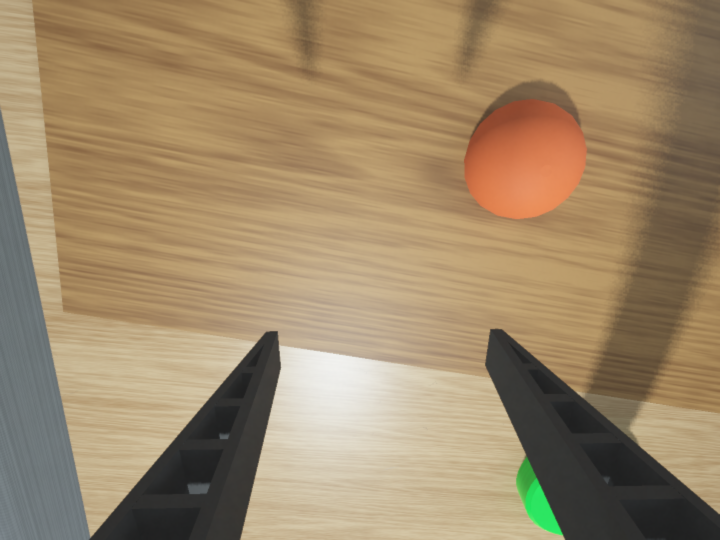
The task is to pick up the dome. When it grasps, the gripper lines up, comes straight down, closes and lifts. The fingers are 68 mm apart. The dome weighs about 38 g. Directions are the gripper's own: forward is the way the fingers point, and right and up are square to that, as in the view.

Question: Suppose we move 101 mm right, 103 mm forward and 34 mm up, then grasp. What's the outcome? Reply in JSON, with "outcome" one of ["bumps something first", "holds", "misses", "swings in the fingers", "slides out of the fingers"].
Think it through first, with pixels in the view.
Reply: Open fingertips: (497, 182) and (623, 181)
Their height above the table: 11 mm
Way in: a finger hits the dome at (510, 174).
Answer: {"outcome": "bumps something first"}
